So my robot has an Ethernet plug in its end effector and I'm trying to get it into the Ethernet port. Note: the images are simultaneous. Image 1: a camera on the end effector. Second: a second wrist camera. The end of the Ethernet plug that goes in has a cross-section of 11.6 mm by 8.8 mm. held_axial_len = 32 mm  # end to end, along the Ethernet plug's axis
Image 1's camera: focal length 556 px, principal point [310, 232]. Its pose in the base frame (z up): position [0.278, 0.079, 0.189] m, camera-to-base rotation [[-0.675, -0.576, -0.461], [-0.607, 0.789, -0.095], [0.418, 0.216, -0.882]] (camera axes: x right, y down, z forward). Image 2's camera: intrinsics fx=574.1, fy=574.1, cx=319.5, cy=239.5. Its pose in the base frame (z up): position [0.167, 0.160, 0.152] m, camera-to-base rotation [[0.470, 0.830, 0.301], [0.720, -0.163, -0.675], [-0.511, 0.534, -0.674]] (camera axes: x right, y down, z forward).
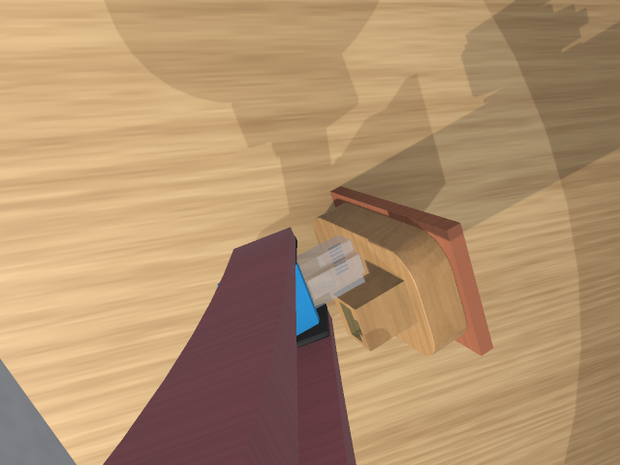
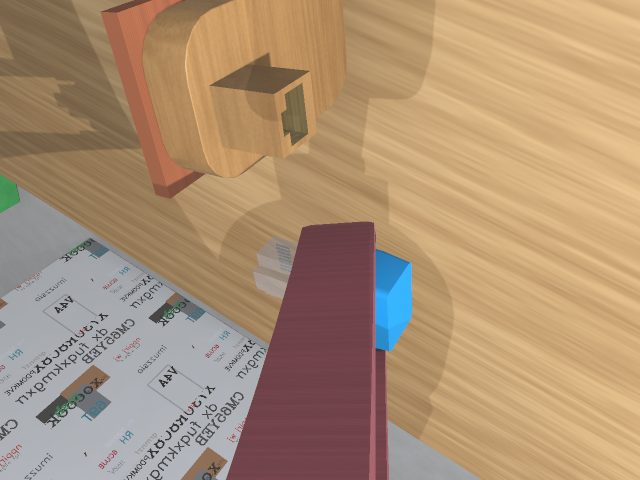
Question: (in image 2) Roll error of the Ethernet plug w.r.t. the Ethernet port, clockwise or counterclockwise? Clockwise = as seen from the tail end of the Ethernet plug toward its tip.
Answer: Counterclockwise
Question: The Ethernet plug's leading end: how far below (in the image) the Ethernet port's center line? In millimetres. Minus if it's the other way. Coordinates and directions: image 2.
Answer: 33.5
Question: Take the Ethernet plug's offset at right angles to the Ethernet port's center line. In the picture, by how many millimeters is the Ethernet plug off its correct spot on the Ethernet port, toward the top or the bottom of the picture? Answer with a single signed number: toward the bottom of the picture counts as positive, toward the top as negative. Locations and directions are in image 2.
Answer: +33.5 mm
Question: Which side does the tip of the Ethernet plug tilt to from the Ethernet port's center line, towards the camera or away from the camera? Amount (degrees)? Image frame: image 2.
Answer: 1° towards
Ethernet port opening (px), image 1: [351, 322]
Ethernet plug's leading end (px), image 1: [352, 257]
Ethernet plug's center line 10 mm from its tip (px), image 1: [317, 276]
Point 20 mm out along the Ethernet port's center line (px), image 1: [292, 356]
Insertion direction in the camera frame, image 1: [0.85, -0.45, 0.29]
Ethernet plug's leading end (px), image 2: [268, 264]
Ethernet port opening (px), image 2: [297, 114]
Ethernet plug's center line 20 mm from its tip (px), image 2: [346, 290]
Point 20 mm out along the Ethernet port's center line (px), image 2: [380, 127]
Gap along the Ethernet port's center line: 0.3 mm
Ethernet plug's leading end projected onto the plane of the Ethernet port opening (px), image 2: [267, 264]
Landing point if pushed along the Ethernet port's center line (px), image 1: [353, 257]
